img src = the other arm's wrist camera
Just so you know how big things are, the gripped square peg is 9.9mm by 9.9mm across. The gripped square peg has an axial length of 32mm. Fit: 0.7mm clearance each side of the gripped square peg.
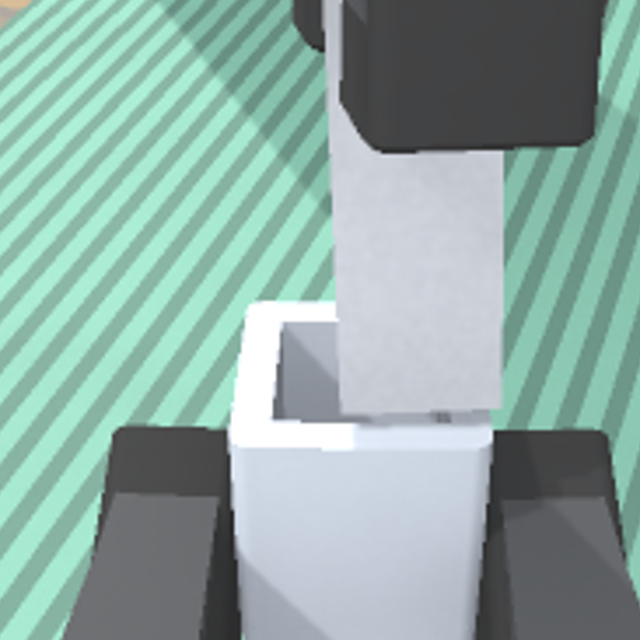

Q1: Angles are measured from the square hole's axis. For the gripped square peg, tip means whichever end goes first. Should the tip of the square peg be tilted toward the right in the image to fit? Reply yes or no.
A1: no
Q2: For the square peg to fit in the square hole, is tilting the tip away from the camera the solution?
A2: Yes
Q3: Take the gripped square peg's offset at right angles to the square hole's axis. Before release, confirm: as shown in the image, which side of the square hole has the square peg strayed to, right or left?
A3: Right
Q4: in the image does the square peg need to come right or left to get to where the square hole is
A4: left
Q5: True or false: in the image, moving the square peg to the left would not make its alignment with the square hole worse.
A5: True
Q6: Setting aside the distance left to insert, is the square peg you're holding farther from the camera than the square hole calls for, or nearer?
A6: Nearer
